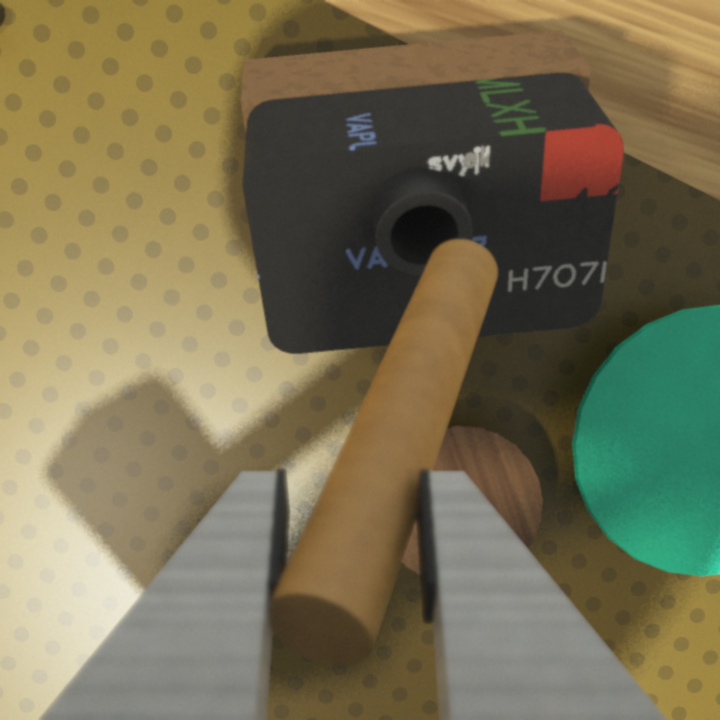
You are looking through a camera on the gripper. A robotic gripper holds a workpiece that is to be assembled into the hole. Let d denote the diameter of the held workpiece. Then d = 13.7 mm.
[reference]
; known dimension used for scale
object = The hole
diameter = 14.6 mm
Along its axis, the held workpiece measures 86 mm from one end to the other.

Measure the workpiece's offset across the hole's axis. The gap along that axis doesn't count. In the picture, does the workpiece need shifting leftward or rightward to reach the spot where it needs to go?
It needs shifting leftward.
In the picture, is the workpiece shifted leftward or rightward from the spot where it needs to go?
It's shifted rightward.
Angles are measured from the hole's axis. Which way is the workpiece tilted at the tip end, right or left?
Right
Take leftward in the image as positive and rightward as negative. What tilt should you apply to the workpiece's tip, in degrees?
20°
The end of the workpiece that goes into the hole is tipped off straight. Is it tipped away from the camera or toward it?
away
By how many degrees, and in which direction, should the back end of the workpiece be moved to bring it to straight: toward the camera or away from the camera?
8°, away from the camera
